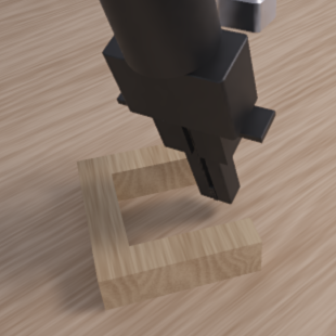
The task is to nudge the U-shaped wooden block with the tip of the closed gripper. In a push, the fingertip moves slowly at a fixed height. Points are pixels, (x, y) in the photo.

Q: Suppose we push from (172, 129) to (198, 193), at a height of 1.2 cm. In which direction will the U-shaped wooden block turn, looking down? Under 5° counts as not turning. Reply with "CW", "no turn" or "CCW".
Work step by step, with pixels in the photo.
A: In the photo, it goes mostly down.
The center of mass is at (148, 216).
The push's line passes right of the center of mass.
Pushing down, right of the center of mass, turns it clockwise.
Answer: CW
